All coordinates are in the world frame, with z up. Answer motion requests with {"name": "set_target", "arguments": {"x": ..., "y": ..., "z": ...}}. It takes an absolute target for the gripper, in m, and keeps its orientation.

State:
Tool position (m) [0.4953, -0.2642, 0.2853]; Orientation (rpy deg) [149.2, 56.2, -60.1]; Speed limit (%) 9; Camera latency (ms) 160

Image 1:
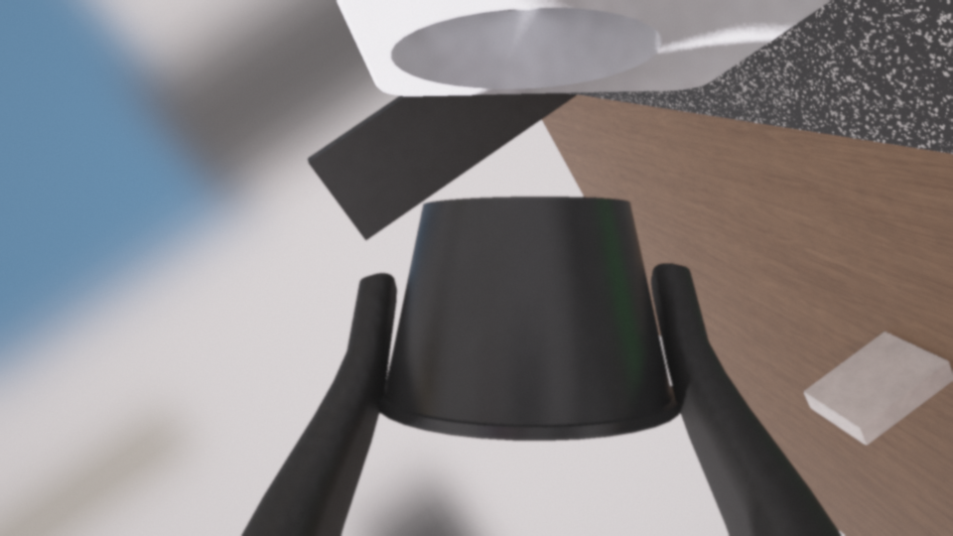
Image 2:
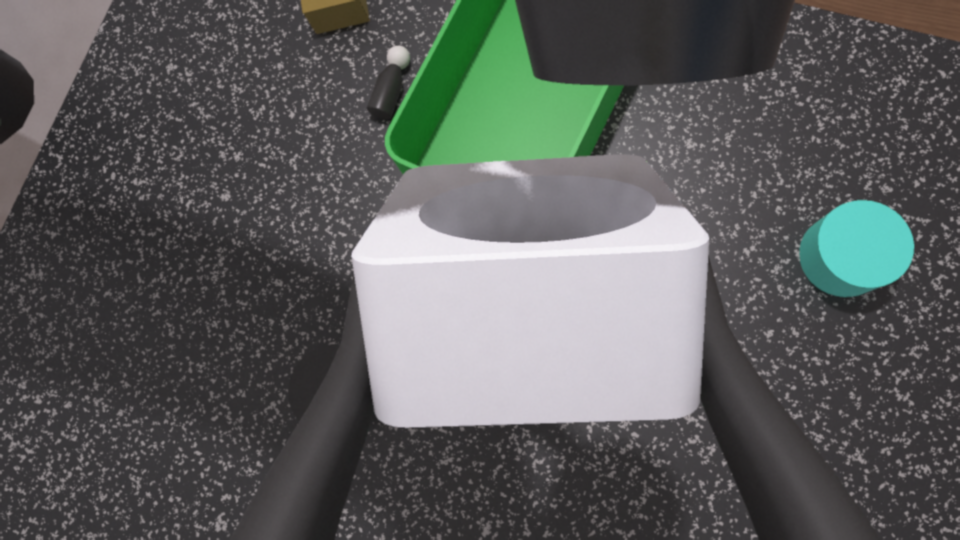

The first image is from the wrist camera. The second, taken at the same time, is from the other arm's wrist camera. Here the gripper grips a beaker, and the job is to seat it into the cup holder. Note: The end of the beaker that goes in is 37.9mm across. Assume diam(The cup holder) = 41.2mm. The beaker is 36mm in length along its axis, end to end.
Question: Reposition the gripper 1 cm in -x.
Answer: {"name": "set_target", "arguments": {"x": 0.4853, "y": -0.2642, "z": 0.2853}}
